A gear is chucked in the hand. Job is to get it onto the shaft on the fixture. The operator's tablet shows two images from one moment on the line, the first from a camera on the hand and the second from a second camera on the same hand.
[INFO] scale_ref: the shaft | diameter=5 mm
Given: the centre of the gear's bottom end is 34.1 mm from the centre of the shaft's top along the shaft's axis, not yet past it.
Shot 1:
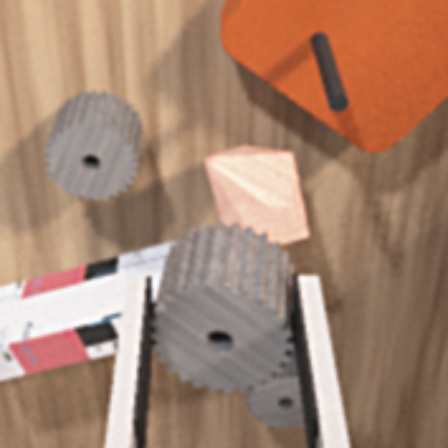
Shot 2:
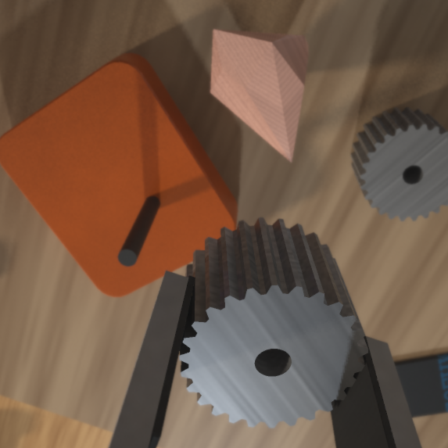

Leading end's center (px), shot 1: (229, 273)
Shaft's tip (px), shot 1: (338, 103)
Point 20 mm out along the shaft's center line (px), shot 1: (352, 147)
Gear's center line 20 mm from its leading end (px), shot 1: (220, 338)
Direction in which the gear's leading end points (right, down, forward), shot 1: [0.16, -0.47, 0.87]
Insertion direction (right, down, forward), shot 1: [0.04, -0.50, 0.87]
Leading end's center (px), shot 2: (260, 286)
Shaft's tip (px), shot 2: (127, 258)
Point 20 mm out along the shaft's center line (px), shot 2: (108, 299)
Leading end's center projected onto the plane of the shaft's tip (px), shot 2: (261, 213)
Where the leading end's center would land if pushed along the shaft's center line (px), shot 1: (225, 185)
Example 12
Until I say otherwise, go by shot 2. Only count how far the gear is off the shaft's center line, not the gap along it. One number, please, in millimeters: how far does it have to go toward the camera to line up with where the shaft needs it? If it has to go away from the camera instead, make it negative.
-21.3 mm
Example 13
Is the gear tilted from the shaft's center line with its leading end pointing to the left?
Yes
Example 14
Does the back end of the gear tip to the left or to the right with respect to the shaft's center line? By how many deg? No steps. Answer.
Right, 6°
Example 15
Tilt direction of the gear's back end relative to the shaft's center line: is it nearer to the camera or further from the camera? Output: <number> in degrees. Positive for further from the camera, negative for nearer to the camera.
2
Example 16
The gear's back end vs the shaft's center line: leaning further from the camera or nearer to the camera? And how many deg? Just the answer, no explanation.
Further, 2°
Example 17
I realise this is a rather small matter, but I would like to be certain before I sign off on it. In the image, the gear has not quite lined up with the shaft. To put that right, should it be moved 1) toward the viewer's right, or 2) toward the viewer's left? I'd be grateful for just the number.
2
